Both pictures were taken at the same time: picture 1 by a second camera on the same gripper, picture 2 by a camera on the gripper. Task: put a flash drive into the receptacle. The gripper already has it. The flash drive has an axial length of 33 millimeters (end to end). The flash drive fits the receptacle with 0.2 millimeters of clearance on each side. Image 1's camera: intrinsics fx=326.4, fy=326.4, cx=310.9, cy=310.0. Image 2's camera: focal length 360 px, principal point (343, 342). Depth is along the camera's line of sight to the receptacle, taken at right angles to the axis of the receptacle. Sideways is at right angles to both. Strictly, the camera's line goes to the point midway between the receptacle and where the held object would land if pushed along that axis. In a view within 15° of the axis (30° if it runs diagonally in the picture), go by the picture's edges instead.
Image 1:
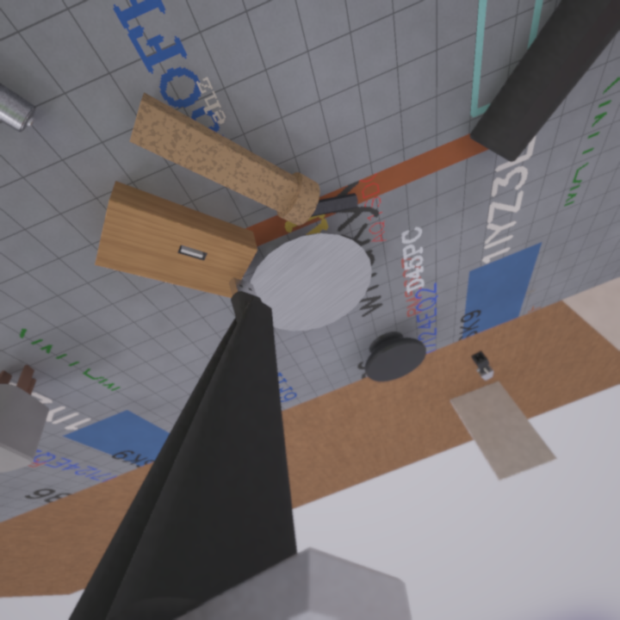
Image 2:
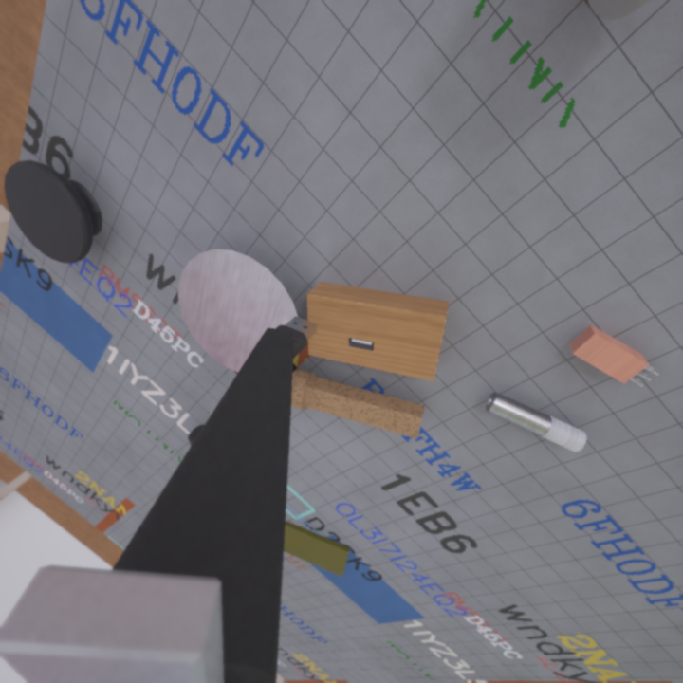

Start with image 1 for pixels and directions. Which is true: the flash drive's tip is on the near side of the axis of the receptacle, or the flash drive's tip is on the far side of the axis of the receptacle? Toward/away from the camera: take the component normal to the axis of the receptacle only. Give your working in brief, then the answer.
Image 1: tip at (240, 283), receptacle at (192, 253)
Image 2: tip at (306, 323), receptacle at (360, 344)
Let g be the gap along the axis, d the offset away from image 1's camera, and s the offset to the right in image 1
s ≈ 20.9 mm
In image 1 it looks 14.3 mm out along the axis: 0.57 g + 0.82 d - 0.09 s = 14.3
In image 2 it looks 4.8 mm out along the axis: 0.56 g - 0.55 d + 0.62 s = 4.8
Solving: g = 2.9 mm, d = 17.7 mm
Answer: Far side

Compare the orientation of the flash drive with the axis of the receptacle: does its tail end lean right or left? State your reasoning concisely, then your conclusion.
Tip at (240, 283)
10 mm back along its center line: (245, 296)
If it were straight, that would be at (243, 296)
The difference has a component of 2.1 px right
At about 2.08 px/mm, that's 2.1 / 2.08 = 1.0 mm
Its tail end leans asin(1.0 / 10) = 6° that way, so its tip points left
Answer: Right

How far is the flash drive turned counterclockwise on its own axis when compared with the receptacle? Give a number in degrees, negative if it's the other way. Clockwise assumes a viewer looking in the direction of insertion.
-9
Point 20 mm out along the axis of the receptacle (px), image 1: (193, 280)
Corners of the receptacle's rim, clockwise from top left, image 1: (180, 244), (207, 253), (204, 260), (177, 253)
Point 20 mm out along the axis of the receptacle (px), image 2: (347, 366)
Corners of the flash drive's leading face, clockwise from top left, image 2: (295, 315), (317, 324), (316, 332), (294, 323)
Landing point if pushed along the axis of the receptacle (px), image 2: (308, 320)
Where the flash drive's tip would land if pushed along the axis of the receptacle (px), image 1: (240, 279)
